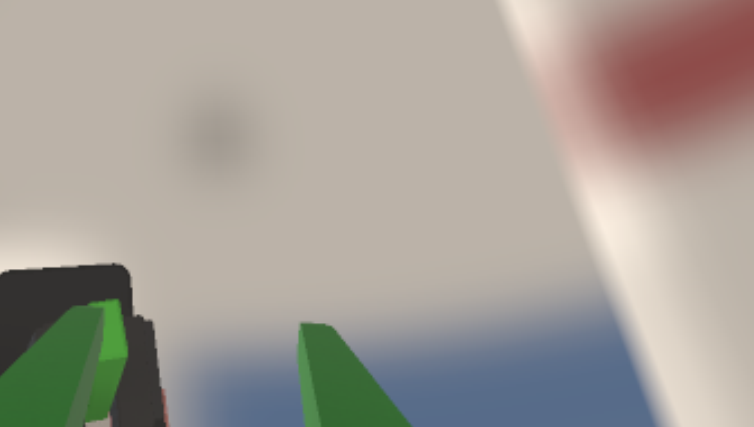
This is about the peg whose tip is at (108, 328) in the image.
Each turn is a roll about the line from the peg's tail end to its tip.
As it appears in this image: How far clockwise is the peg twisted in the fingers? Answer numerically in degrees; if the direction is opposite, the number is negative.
-4.4
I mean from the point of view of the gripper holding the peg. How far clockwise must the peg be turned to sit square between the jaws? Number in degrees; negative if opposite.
-4.4
